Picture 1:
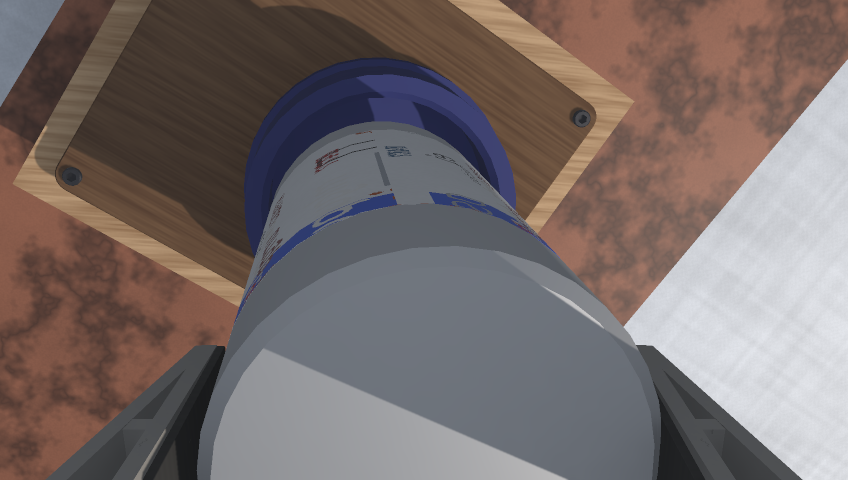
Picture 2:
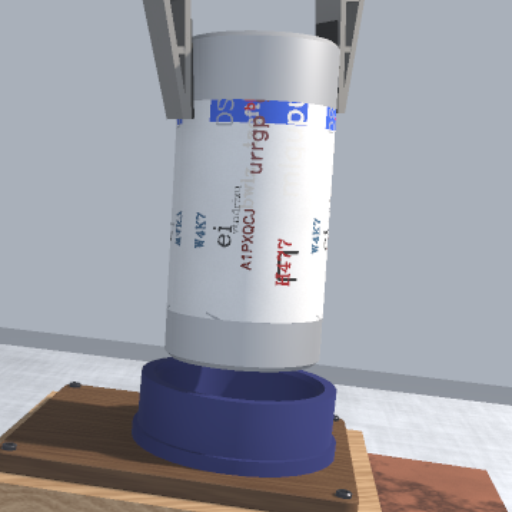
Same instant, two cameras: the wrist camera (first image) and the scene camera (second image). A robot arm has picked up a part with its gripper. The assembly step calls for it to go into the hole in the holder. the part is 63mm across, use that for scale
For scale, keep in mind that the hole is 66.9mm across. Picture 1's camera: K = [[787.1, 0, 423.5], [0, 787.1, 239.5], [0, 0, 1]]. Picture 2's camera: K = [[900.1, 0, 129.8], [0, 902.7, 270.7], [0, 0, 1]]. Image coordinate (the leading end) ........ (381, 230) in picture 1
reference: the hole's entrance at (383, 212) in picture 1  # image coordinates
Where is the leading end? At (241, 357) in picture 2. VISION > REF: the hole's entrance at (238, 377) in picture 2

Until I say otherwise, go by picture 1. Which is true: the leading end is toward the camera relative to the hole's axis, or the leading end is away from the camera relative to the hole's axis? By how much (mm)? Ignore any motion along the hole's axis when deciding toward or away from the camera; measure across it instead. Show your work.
Picture 1: leading end at (381, 230), hole at (383, 212)
Picture 2: leading end at (241, 357), hole at (238, 377)
Let g be the gap along the axis, d the offset away from picture 1's camera, and s the offset to the right in picture 1
s ≈ -1.9 mm
In picture 1 it looks 5.0 mm out along the axis: 0.29 g + 0.96 d + 0.01 s = 5.0
In picture 2 it looks 8.2 mm out along the axis: 0.97 g - 0.16 d + 0.16 s = 8.2
Solving: g = 9.2 mm, d = 2.5 mm
So: Away, 2.5 mm
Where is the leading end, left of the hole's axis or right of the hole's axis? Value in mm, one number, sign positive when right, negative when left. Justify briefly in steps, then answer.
Leading end at (381, 230), hole at (383, 212)
Gap along the axis ≈ 9.1 mm
Pushed straight in, it lands at (378, 221)
Its miss has a component of 6.4 px left
Scale that way ≈ 3.38 px/mm
Offset = 6.4 / 3.38 = 1.9 mm
So: -1.9
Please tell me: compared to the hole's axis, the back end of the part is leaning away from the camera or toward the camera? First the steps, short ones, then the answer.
If it were straight, the part would be seen about 18° from end-on
It's seen about 15° from end-on
Its back end leans 18 - 15 = 3° toward the camera, so its leading end points away from the camera
So: Toward
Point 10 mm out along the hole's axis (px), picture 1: (385, 222)
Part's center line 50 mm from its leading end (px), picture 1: (394, 288)
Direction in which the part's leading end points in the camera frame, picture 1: [-0.11, -0.27, 0.96]
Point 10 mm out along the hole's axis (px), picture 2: (240, 354)
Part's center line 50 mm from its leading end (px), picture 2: (248, 235)
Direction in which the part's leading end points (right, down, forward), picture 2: [-0.05, 1.00, 0.08]
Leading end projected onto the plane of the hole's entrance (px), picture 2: (238, 379)
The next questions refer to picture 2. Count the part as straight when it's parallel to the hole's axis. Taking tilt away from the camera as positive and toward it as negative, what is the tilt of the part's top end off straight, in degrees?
+2°
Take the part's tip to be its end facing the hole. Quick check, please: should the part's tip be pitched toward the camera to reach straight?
No
